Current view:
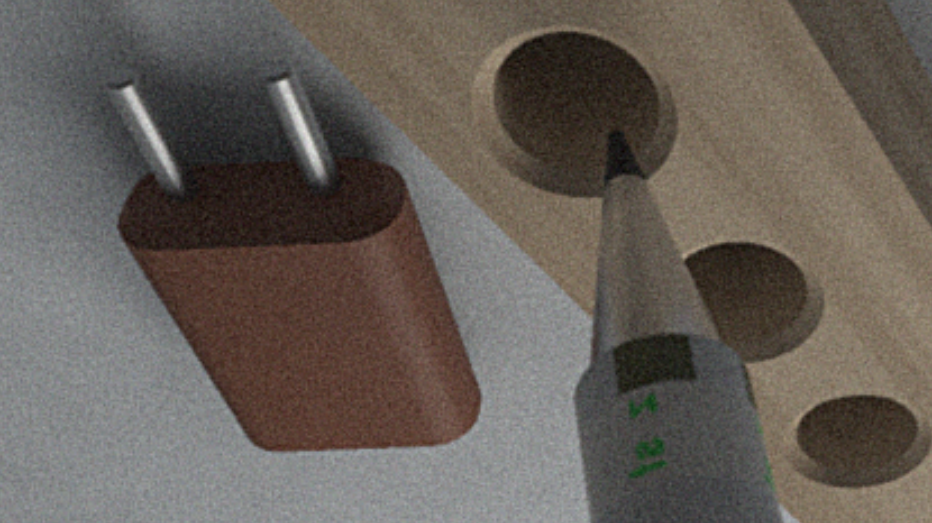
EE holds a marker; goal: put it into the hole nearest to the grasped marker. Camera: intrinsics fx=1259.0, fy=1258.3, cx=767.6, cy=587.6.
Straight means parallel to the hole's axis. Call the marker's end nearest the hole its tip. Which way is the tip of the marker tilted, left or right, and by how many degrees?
Left, 9.6 degrees
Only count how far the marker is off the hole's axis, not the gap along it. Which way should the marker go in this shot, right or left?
It should go left.
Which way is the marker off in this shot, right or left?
It's off to the right.
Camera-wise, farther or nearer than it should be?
Farther
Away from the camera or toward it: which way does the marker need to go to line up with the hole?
toward
